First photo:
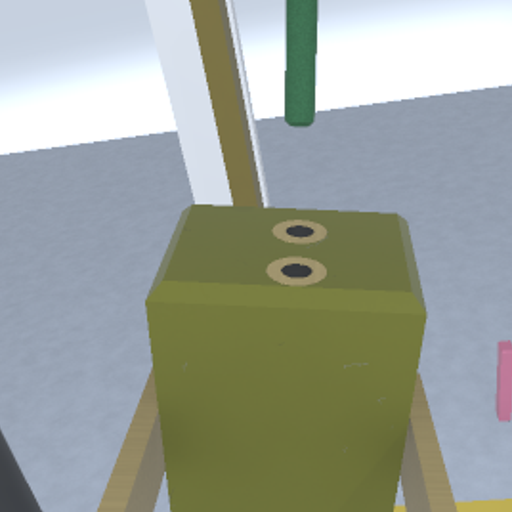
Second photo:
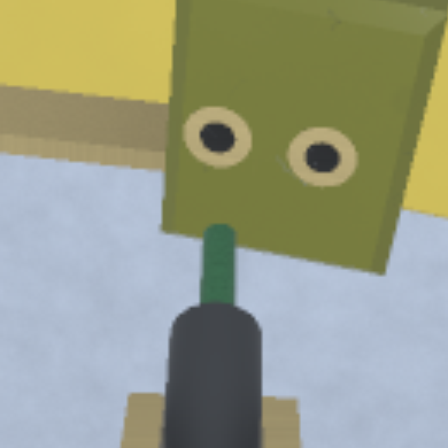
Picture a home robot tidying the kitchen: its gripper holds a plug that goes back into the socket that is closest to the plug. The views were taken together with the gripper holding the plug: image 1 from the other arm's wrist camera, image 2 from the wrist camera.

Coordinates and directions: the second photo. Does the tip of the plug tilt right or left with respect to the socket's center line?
Left
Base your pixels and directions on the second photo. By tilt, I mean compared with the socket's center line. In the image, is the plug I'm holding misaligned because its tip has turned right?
No
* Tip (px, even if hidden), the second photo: (219, 233)
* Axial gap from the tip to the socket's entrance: 19.4 mm
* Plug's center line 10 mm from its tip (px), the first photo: (301, 40)
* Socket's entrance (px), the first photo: (296, 271)
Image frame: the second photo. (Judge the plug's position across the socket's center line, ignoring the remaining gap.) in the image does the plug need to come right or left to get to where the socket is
left
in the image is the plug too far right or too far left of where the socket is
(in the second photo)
too far right
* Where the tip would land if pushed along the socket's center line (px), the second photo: (248, 140)
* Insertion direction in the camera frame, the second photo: [0.17, -0.74, 0.65]
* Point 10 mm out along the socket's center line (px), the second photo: (202, 183)
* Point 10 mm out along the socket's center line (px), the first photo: (298, 205)
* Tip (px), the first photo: (299, 125)
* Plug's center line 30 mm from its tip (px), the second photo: (213, 417)
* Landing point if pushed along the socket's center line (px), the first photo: (295, 258)
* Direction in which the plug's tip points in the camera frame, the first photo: [-0.02, 0.87, 0.49]
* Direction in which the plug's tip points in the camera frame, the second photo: [0.01, -0.75, 0.66]
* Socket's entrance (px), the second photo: (217, 137)
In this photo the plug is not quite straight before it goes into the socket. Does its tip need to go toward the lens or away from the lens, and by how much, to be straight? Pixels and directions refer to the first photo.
Away from the lens, 9°
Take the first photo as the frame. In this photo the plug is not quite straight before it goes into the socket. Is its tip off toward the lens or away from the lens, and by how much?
Toward the lens, 9°
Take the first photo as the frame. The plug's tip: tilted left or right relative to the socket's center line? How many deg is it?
Right, 1 deg
